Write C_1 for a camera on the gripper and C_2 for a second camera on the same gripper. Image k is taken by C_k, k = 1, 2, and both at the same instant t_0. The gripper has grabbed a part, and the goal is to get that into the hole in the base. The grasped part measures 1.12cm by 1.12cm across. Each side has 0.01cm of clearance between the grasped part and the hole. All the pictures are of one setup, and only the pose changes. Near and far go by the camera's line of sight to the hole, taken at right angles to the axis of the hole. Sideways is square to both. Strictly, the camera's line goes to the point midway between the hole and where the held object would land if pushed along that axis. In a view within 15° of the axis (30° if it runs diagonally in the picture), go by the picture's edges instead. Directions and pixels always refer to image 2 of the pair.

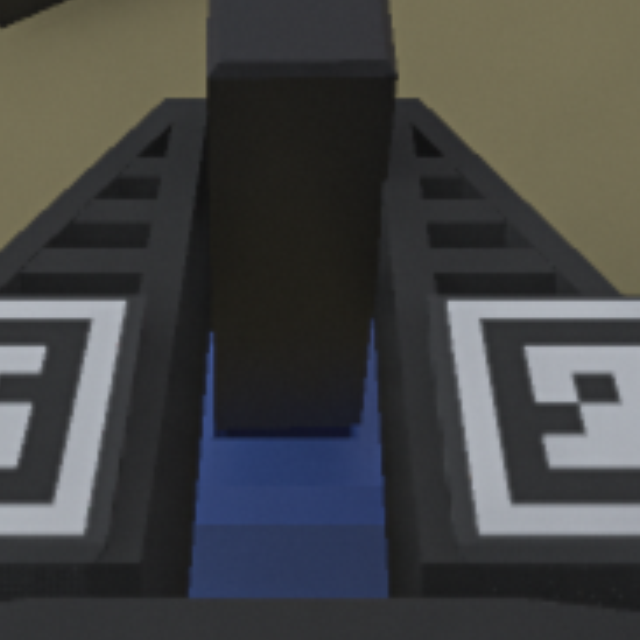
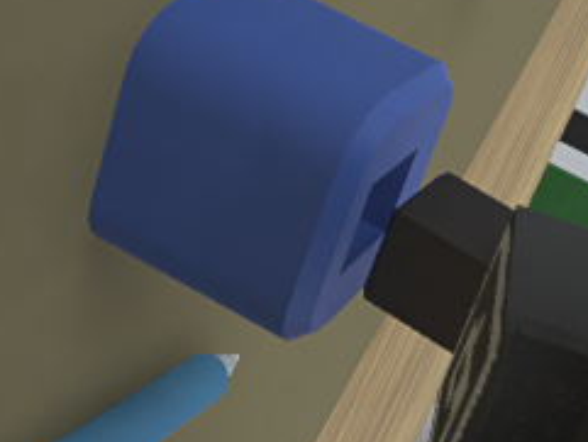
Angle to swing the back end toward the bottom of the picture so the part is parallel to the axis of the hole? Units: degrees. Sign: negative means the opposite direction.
-3
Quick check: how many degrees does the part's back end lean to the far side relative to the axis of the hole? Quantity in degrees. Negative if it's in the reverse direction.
-2
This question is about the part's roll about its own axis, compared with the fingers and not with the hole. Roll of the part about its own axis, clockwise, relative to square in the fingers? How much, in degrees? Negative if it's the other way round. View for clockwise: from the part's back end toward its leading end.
-3
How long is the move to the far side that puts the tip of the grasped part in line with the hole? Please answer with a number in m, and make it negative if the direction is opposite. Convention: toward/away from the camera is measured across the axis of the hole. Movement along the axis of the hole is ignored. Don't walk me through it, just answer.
0.0012
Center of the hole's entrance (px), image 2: (379, 210)

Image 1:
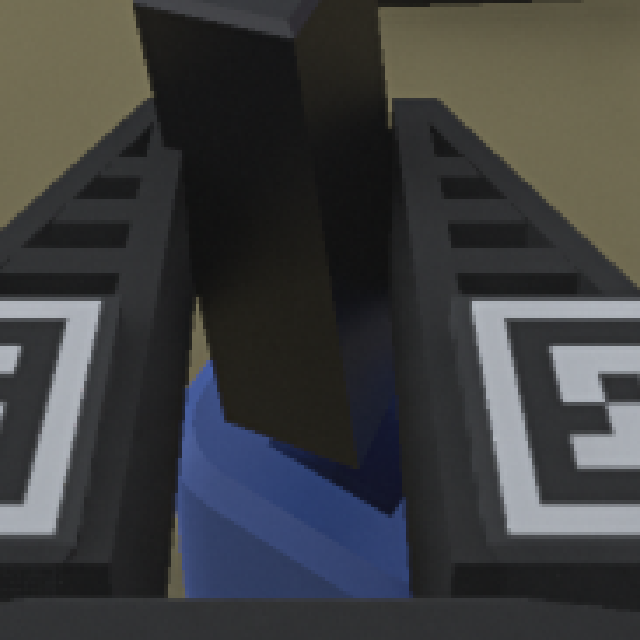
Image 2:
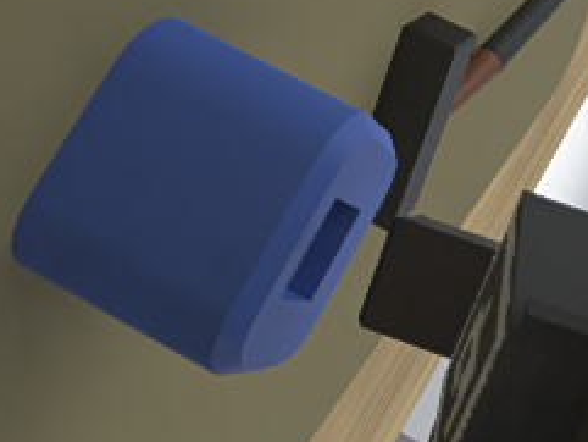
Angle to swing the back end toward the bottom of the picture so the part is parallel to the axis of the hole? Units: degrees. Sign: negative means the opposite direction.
8
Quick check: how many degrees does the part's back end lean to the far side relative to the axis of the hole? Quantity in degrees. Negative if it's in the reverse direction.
0
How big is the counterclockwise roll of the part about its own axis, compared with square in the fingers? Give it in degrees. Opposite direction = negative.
-25
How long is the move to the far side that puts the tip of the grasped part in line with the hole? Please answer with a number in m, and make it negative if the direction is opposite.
0.0035
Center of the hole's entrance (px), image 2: (322, 251)

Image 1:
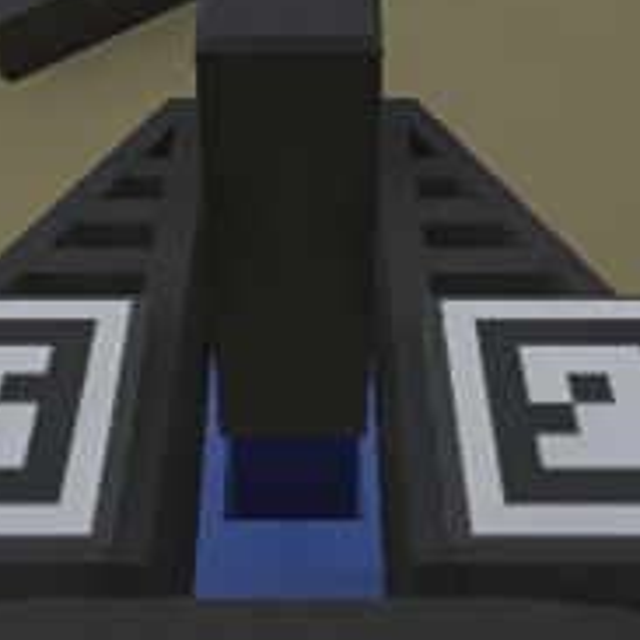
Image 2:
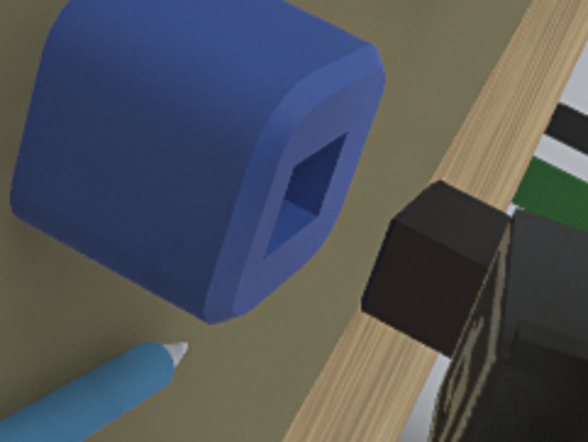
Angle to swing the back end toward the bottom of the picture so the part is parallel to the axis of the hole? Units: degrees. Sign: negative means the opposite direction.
0
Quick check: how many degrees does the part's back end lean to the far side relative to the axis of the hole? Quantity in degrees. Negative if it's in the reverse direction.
0
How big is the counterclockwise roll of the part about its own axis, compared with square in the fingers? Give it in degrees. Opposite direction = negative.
0
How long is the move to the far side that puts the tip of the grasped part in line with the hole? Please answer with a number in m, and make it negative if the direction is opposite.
0.0000
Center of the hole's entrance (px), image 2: (306, 193)

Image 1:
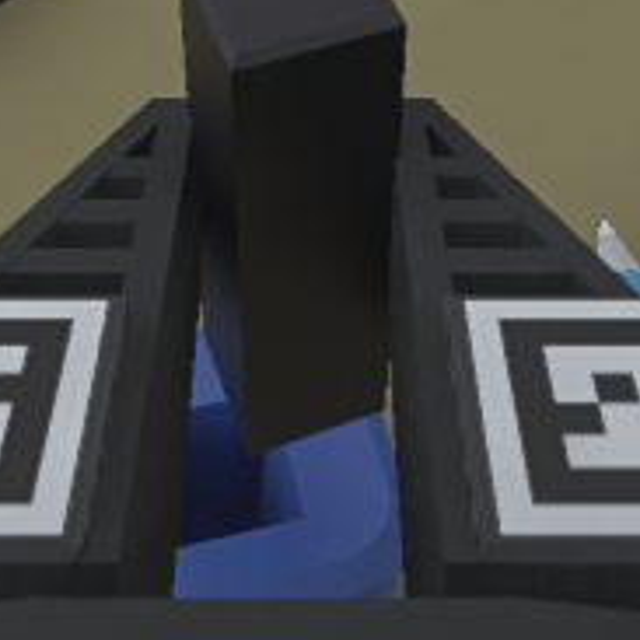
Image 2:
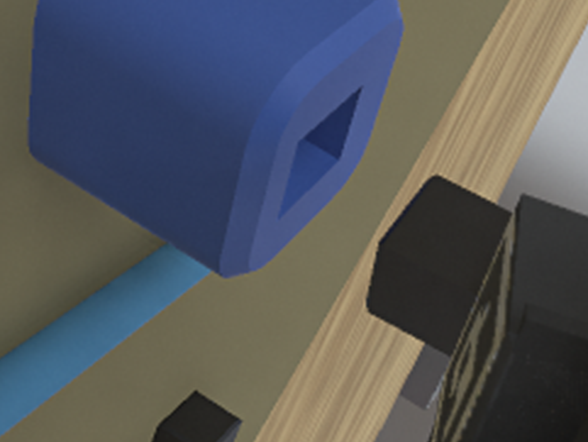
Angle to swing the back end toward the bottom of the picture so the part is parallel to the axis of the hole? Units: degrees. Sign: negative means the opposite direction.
3
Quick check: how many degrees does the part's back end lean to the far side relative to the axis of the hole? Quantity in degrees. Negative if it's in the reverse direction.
-2
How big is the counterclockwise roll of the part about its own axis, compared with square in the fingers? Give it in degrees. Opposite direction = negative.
20
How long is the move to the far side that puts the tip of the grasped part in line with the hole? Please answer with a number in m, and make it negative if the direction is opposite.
-0.0041
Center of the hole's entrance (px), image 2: (320, 151)
